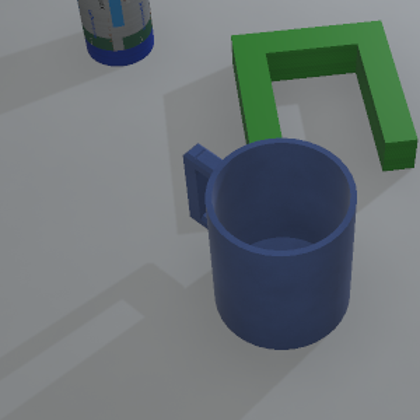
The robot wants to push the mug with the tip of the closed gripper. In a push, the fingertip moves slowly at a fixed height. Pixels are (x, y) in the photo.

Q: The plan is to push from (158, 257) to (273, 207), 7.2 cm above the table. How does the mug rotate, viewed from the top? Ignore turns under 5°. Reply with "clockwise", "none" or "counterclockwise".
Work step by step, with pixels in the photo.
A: In the photo, it goes mostly right.
The center of mass is at (273, 246). Projected to the push's height, it's at (272, 208).
The push's line passes through the center of mass.
Pushing right, through the center of mass, slides it with almost no turn.
Answer: none
